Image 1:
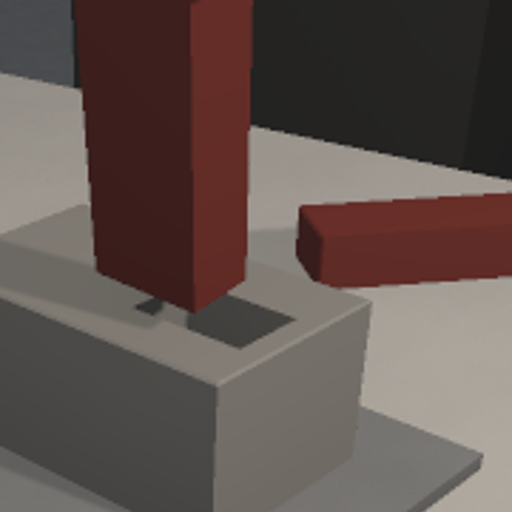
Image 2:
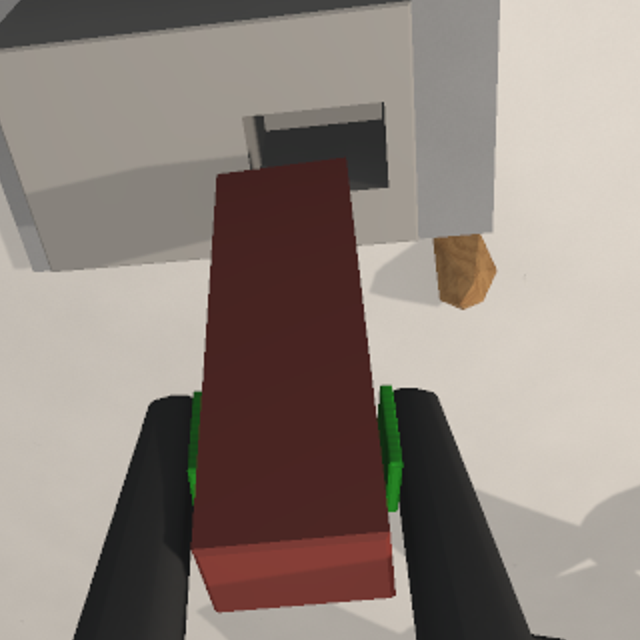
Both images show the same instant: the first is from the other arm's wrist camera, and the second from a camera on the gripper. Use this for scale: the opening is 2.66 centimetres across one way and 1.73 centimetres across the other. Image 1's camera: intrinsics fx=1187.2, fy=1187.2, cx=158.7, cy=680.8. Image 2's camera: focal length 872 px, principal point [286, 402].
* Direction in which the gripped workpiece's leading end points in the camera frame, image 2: [-0.02, -0.73, 0.68]
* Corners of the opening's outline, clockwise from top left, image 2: [241, 116], [384, 101], [388, 187], [255, 200]
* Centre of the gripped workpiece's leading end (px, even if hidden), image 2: [286, 197]
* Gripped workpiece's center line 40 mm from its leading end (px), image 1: [163, 50]
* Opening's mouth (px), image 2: [317, 153]
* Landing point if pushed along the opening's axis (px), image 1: [170, 312]
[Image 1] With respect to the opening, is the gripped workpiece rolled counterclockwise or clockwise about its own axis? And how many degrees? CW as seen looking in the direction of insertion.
Counterclockwise, 1°
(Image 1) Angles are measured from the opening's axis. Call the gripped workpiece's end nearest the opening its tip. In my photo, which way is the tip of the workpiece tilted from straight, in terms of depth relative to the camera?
Away from the camera
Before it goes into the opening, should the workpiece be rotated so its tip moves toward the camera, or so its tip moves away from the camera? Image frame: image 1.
It should be rotated so its tip moves toward the camera.
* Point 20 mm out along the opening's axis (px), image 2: [315, 203]
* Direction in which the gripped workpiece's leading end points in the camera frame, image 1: [0.03, 0.67, 0.74]
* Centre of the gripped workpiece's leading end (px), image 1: [170, 278]
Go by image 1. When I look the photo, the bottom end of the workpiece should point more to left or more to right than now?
left
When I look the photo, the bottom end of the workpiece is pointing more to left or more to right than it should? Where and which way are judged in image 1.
right
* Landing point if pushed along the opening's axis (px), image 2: [287, 181]
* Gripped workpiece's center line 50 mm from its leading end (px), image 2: [291, 384]
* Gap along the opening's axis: 7 mm
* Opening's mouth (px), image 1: [213, 313]
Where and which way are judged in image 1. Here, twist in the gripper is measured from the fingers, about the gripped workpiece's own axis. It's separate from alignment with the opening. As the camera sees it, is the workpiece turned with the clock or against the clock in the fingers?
against
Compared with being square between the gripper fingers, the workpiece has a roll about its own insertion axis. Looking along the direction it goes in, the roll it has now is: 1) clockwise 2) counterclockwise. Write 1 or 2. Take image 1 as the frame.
2
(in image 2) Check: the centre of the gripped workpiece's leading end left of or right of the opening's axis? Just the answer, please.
Left
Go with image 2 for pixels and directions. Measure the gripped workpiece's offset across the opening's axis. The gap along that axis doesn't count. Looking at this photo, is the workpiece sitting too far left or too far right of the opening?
It's sitting too far left.
